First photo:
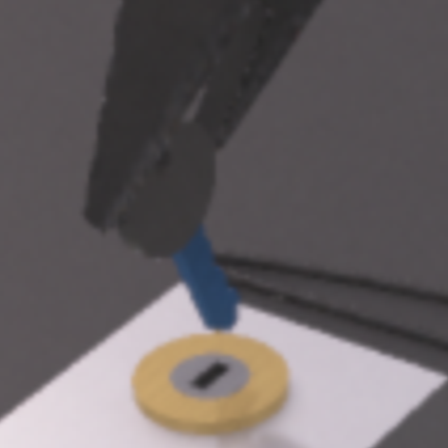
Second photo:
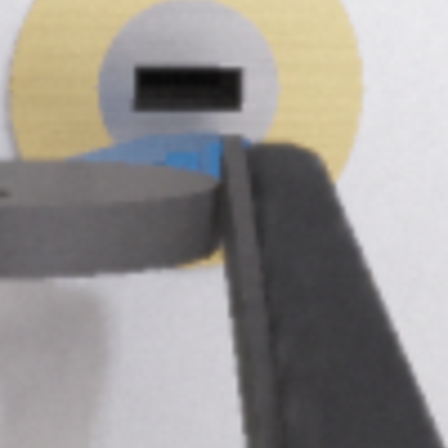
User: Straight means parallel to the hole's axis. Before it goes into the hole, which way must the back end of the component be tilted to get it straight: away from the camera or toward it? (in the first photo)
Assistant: The back end must be tilted 18° away from the camera.
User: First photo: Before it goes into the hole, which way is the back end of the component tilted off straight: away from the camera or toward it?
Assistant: The back end is tilted 18° toward the camera.
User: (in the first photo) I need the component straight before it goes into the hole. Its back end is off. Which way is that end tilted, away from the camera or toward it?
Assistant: Toward the camera.
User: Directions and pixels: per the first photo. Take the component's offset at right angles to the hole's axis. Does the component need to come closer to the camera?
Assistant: No.
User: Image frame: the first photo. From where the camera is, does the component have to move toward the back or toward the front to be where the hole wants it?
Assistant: back
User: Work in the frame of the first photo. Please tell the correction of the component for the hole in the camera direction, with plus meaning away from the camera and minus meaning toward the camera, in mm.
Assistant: +1.1 mm
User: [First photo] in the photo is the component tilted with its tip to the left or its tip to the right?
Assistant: right
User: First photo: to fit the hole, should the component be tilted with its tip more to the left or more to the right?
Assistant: left
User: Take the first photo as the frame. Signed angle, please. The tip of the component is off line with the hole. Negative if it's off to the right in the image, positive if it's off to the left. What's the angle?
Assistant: -13°
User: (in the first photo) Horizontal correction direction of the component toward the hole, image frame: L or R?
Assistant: L
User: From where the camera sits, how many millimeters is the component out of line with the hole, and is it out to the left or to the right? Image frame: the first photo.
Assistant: 3.5 mm, to the right
